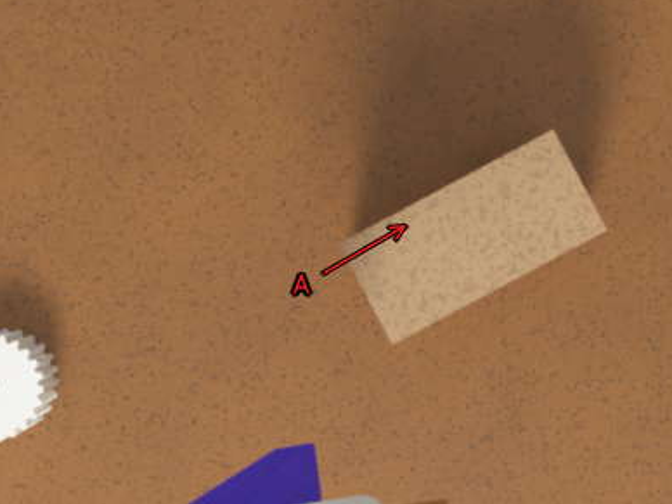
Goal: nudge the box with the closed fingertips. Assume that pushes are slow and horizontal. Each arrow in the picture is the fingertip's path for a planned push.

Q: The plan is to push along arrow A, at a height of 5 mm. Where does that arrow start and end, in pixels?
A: From [323, 273] to [404, 226]

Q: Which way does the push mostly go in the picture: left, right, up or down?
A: right

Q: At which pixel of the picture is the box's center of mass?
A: [470, 233]

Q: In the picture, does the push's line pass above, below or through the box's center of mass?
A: Above it

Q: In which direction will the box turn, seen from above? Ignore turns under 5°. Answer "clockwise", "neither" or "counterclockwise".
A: clockwise
